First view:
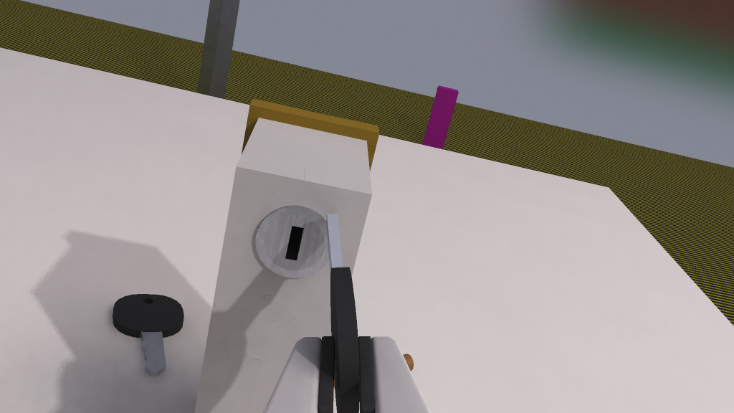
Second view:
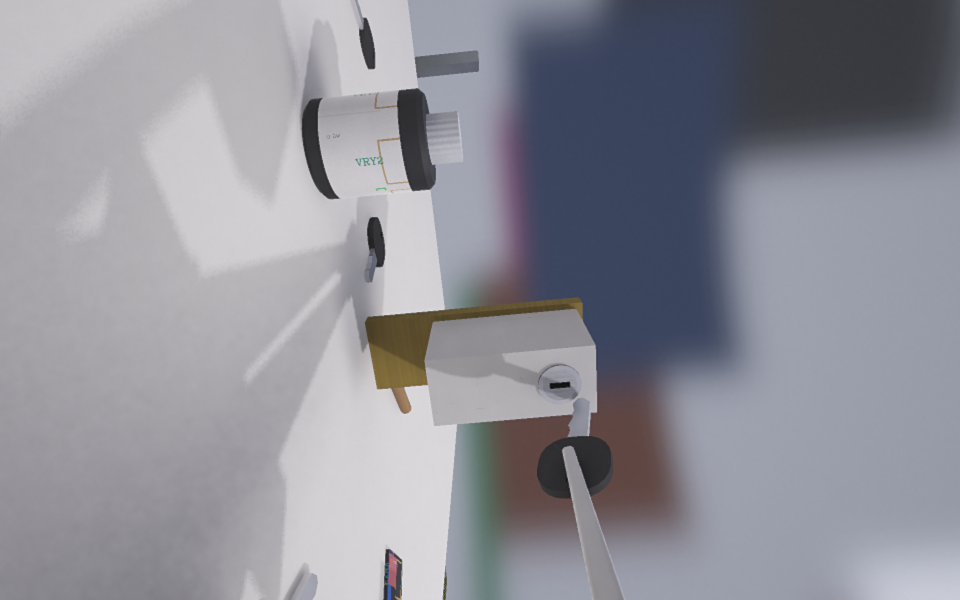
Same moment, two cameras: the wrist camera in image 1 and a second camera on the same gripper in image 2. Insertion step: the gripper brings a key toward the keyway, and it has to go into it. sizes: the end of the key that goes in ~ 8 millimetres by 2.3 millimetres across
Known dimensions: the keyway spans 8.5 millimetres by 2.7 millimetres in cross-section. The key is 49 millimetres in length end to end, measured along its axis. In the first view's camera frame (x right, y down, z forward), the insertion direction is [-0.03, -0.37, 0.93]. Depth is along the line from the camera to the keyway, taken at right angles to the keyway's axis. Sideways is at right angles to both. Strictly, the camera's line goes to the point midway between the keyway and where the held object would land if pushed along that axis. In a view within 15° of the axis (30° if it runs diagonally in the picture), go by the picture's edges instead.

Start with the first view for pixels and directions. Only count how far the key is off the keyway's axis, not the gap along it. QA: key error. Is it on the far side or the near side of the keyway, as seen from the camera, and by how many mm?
Near side, 7.5 mm
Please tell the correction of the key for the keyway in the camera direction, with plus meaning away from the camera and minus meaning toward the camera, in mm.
+7.5 mm
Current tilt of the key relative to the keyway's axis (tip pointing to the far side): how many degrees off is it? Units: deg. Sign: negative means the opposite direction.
-15
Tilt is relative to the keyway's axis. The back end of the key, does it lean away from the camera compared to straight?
Yes
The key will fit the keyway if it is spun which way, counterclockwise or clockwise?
clockwise
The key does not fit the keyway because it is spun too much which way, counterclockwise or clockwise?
counterclockwise
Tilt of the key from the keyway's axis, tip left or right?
left
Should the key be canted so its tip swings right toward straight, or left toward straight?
Right
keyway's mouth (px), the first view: (294, 243)
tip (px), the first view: (331, 219)
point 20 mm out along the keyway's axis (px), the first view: (287, 284)
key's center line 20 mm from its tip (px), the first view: (337, 281)
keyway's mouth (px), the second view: (559, 385)
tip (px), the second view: (581, 400)
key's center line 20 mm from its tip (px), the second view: (577, 433)
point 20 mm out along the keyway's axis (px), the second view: (568, 411)
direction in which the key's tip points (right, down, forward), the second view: [0.23, -0.46, 0.85]
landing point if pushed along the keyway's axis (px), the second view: (580, 398)
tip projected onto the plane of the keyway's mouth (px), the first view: (331, 217)
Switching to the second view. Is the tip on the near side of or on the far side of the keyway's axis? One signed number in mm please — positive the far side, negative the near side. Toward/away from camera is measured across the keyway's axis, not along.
8.8
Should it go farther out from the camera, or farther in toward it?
Farther in toward the camera, 8.8 mm.
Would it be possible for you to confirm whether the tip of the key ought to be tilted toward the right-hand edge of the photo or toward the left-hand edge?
It ought to be tilted toward the left-hand edge.
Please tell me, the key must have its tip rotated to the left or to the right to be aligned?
To the left.
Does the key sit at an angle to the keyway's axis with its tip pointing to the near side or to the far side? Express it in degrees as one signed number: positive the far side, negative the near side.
-4
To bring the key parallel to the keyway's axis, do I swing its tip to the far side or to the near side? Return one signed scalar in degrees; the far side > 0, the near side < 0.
4
